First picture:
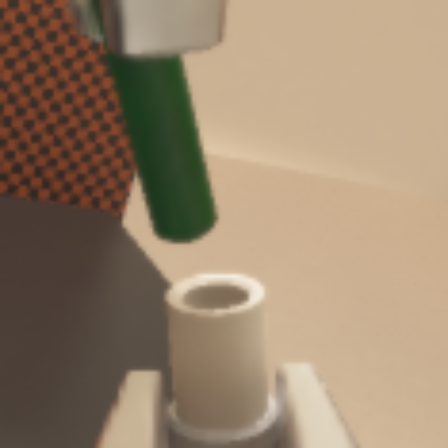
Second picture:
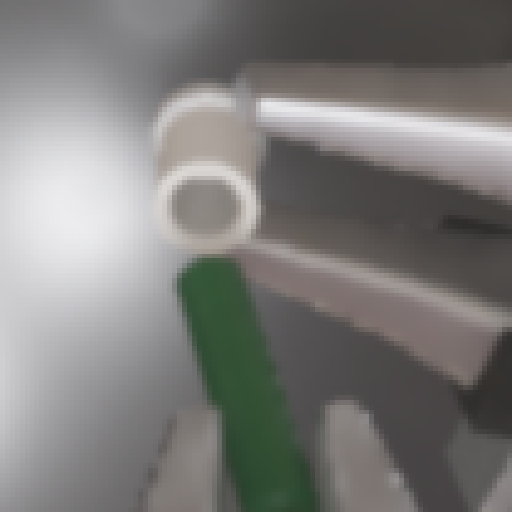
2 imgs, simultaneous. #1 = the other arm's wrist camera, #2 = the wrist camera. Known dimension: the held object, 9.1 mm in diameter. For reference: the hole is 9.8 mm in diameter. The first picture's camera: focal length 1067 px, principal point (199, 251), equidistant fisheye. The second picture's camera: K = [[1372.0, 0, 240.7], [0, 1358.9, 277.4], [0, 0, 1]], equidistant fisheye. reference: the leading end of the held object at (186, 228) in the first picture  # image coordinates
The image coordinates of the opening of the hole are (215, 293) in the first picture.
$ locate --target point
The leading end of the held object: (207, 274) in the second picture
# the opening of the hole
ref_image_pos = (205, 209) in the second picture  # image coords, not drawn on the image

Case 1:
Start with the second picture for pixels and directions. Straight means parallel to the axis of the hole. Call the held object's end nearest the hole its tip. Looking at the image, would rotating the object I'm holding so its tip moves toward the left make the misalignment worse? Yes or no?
Yes

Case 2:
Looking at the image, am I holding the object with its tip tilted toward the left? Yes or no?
Yes
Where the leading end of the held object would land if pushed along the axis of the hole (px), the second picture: (208, 233)
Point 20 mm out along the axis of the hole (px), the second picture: (202, 287)

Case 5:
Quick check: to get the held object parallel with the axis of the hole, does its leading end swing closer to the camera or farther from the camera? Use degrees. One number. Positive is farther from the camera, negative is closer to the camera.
13
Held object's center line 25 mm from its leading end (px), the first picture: (147, 70)
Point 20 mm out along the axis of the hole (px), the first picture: (207, 157)
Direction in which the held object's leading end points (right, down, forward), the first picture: [0.19, 0.77, 0.62]

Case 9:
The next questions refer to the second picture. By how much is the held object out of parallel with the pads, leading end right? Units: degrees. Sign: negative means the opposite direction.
-12

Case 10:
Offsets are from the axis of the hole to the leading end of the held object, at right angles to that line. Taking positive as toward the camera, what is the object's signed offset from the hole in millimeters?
-3.8 mm

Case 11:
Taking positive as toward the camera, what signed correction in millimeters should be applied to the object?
+3.8 mm
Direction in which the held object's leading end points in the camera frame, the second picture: [-0.23, -0.69, 0.69]
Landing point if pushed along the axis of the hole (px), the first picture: (191, 299)
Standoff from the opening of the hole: 10.7 mm
